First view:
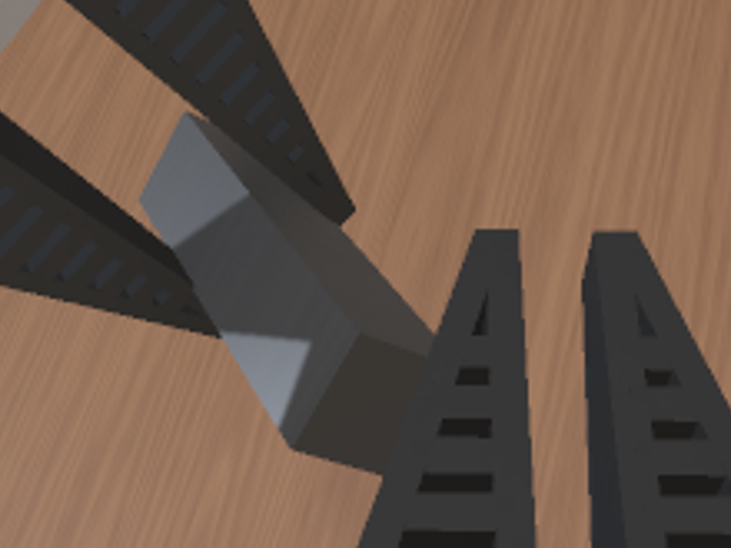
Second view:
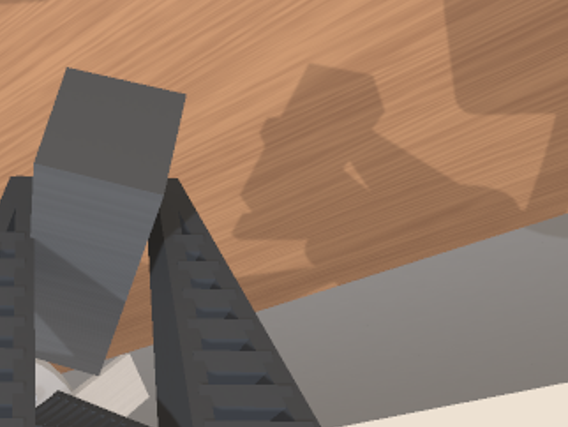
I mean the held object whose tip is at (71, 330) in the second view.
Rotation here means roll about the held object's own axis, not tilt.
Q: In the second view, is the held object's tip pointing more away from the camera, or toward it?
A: away
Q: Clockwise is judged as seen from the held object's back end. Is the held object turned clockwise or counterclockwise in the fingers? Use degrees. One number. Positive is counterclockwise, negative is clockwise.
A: -15.8
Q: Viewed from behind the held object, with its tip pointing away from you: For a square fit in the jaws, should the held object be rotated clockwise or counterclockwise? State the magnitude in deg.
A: counterclockwise, 15.8°
